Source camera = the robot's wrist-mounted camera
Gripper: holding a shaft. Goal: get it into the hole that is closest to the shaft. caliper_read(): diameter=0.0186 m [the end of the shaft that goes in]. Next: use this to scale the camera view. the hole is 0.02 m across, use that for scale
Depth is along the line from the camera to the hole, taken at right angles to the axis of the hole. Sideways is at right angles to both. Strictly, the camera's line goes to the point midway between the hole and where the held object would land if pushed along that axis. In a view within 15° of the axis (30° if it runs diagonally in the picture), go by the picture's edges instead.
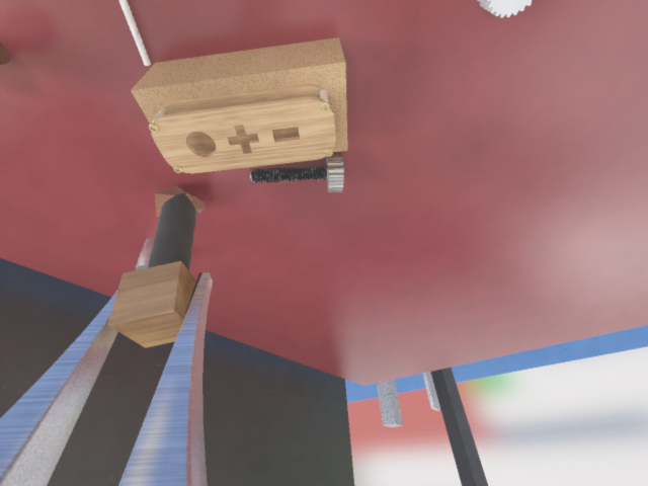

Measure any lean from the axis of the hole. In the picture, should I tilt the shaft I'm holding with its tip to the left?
No
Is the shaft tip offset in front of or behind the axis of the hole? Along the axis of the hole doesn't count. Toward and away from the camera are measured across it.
Behind
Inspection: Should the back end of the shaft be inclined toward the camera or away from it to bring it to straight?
The back end should be inclined 5° away from the camera.
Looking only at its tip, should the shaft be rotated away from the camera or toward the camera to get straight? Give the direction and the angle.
Toward the camera, 5°
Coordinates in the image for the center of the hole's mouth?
(201, 144)
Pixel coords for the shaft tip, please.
(181, 198)
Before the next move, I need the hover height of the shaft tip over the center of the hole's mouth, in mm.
49.4
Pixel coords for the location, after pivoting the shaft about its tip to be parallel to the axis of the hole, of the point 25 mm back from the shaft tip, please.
(169, 228)
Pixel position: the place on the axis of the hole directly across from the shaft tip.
(182, 190)
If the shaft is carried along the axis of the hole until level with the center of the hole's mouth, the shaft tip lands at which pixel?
(200, 152)
